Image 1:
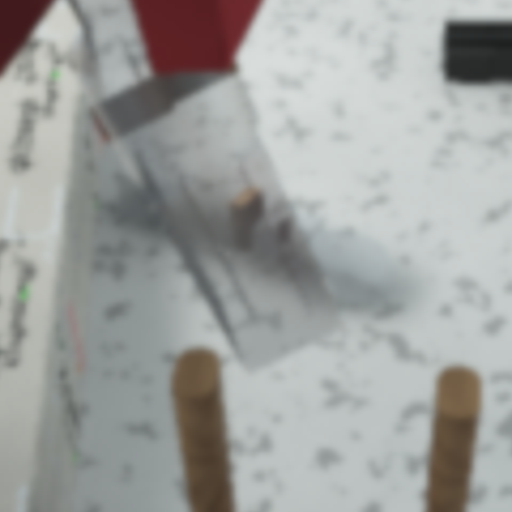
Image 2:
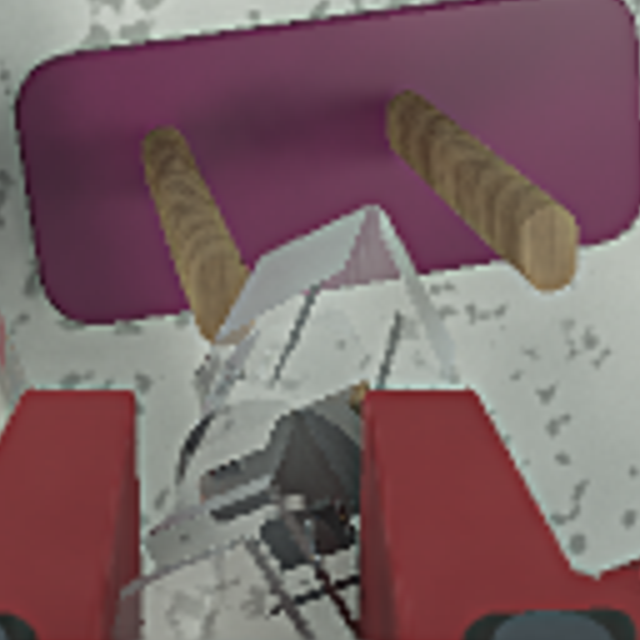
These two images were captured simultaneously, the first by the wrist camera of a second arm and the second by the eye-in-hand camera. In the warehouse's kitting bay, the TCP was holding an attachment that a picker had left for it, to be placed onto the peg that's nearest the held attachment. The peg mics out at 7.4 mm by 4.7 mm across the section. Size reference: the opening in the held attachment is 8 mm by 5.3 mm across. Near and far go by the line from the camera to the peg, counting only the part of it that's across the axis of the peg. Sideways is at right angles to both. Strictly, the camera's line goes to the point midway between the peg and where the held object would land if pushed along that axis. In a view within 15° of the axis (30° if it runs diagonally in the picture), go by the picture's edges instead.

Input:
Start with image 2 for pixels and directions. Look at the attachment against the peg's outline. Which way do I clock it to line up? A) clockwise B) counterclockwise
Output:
A
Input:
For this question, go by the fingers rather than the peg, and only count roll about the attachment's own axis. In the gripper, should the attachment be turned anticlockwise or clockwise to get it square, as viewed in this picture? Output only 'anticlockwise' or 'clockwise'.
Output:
clockwise
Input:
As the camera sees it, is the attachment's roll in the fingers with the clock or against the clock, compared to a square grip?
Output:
against the clock
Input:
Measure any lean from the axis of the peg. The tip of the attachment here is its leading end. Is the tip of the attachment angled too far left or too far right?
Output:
Too far right
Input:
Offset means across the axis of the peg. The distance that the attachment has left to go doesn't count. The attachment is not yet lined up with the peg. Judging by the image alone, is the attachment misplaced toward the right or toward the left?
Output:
Toward the right
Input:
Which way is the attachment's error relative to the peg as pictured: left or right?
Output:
Right
